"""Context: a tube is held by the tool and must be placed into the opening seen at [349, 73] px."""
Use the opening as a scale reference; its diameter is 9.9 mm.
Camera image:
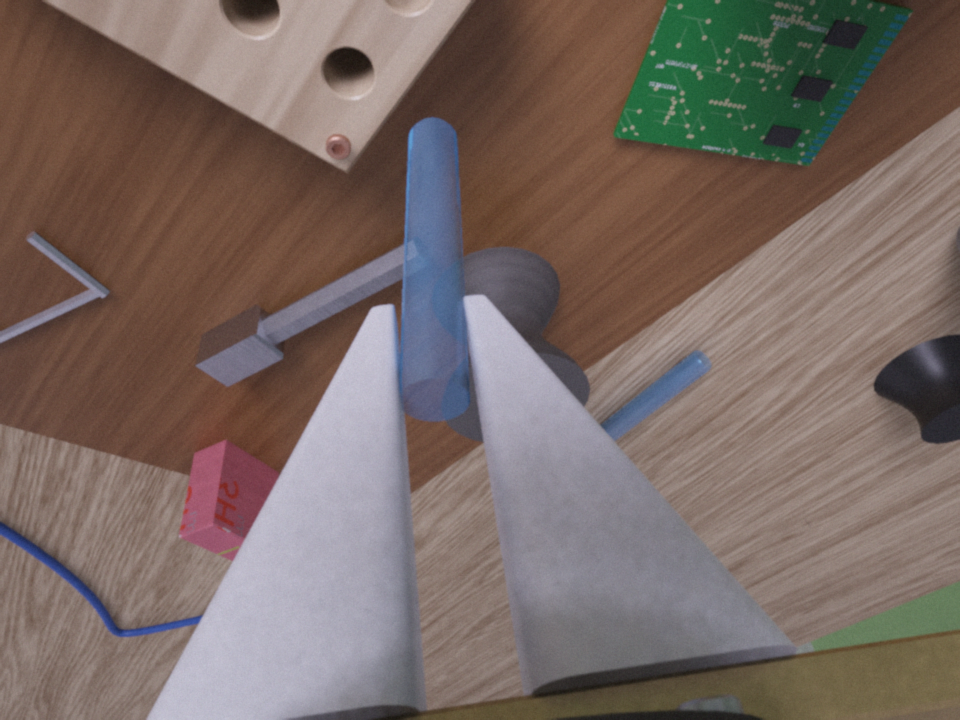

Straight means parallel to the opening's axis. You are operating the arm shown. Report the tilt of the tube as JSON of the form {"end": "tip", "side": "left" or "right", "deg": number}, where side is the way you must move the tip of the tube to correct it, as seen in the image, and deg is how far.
{"end": "tip", "side": "left", "deg": 4}
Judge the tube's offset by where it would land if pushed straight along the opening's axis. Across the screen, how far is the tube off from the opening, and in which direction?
15.4 mm to the right
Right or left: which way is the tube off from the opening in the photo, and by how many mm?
Right, 15.4 mm
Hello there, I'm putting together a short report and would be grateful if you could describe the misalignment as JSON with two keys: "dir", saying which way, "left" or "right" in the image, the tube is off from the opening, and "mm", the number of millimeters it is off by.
{"dir": "right", "mm": 15.4}
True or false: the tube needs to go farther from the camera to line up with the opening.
False
